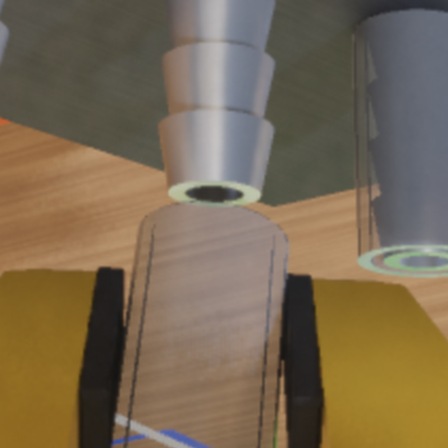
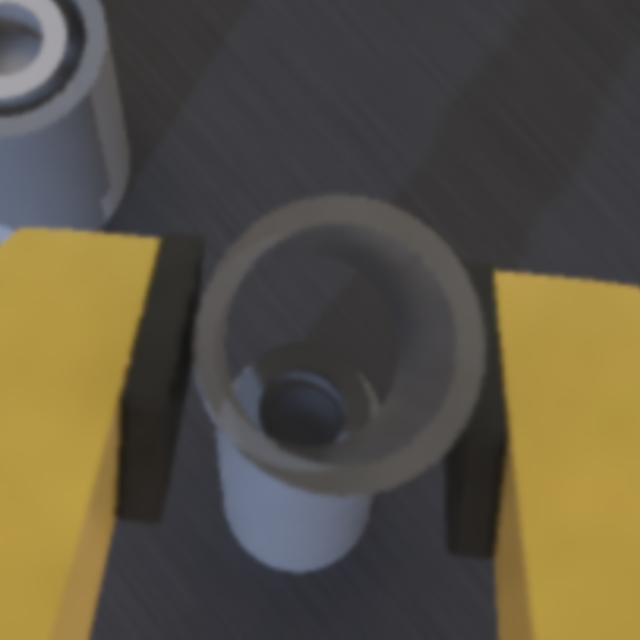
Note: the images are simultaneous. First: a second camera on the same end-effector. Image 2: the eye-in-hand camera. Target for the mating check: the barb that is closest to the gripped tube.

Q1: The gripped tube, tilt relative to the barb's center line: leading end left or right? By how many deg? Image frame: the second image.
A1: 3° left
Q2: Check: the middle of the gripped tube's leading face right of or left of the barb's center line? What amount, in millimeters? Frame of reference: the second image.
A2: 0 mm
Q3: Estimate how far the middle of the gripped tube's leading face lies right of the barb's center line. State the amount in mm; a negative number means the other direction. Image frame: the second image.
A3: 0
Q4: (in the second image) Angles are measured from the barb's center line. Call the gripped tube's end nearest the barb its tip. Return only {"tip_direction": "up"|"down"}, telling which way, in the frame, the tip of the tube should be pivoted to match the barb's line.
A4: {"tip_direction": "down"}
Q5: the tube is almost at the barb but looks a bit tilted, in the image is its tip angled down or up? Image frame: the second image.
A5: its tip is angled up.
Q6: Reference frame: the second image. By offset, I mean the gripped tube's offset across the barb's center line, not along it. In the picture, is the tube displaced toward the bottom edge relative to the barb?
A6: No
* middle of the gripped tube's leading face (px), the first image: (213, 237)
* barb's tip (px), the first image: (214, 194)
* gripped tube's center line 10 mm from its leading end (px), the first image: (202, 344)
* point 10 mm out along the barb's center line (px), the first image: (211, 309)
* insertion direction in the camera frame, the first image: [0.04, -0.87, 0.49]
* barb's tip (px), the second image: (302, 411)
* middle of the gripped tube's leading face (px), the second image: (306, 348)
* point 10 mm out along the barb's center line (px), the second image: (304, 370)
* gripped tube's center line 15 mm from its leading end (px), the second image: (325, 345)
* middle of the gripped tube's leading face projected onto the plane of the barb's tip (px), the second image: (305, 361)
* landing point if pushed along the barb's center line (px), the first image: (214, 203)
